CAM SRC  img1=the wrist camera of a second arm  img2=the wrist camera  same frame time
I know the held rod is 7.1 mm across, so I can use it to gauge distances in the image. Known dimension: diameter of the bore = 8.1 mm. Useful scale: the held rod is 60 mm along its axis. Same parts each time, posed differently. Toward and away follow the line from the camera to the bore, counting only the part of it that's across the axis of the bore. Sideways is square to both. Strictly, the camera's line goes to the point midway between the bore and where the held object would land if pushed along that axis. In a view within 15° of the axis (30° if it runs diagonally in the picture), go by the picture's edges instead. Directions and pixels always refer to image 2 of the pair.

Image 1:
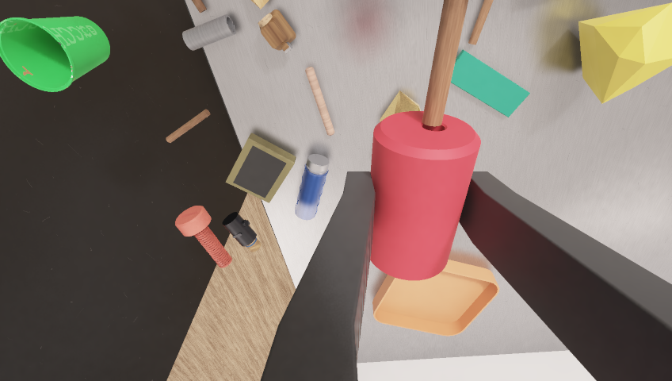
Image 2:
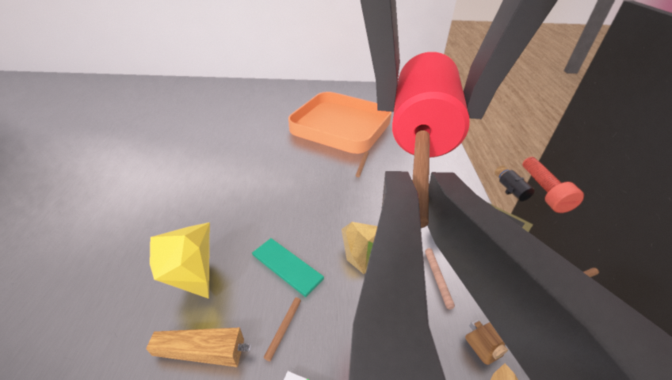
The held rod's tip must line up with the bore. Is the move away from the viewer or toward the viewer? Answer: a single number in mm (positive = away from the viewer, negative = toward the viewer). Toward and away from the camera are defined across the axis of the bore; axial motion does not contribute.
-2
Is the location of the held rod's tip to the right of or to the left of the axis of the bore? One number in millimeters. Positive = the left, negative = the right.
0
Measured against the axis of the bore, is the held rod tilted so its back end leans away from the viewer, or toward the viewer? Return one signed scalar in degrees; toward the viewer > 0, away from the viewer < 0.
-1

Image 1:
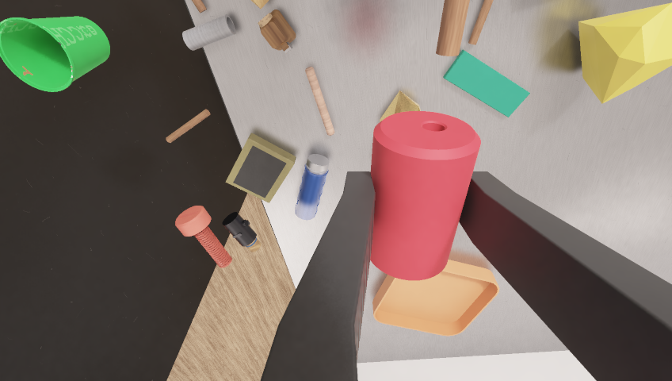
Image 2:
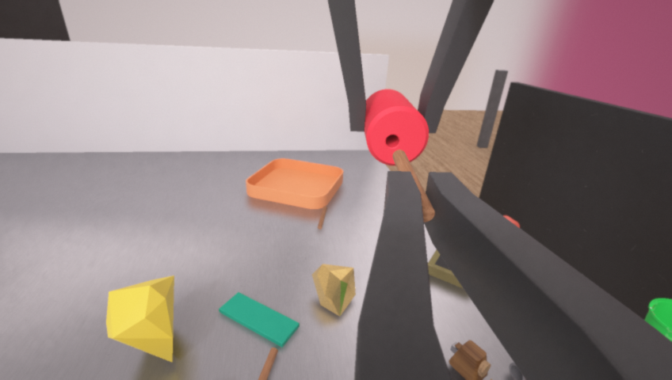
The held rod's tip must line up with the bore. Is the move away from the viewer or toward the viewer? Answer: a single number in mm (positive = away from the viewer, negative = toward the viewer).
0
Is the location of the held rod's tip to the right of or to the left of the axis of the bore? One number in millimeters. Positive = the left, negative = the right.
0
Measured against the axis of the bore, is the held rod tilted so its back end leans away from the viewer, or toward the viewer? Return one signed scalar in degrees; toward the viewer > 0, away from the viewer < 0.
0

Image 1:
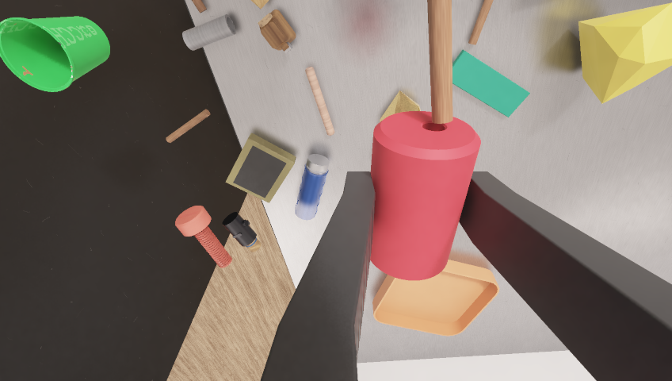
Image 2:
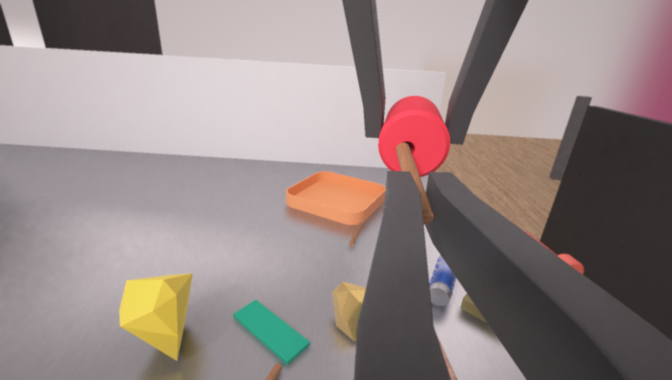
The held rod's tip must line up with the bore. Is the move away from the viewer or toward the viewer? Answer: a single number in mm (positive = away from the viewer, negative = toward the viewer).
1
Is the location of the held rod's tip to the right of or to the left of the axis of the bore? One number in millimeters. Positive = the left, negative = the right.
2
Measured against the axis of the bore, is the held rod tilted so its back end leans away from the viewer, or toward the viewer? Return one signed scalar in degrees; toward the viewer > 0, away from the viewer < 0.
-9
